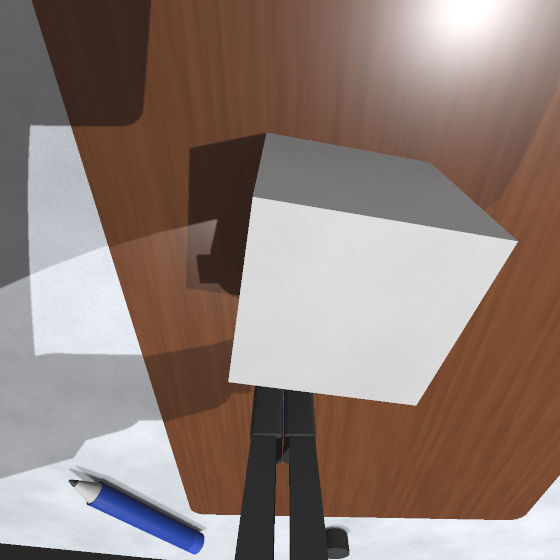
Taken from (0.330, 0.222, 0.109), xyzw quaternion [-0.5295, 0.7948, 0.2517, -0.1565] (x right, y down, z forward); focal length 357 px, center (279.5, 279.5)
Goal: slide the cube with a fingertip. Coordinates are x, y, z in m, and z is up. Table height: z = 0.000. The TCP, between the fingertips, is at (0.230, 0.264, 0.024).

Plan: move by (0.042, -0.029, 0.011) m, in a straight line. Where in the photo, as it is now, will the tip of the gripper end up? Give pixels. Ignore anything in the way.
(324, 306)

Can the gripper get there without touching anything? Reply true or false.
false

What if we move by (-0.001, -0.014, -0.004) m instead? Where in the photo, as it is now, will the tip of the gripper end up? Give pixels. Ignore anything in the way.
(318, 378)

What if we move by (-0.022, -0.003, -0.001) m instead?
(310, 424)

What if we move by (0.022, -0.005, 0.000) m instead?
(271, 349)
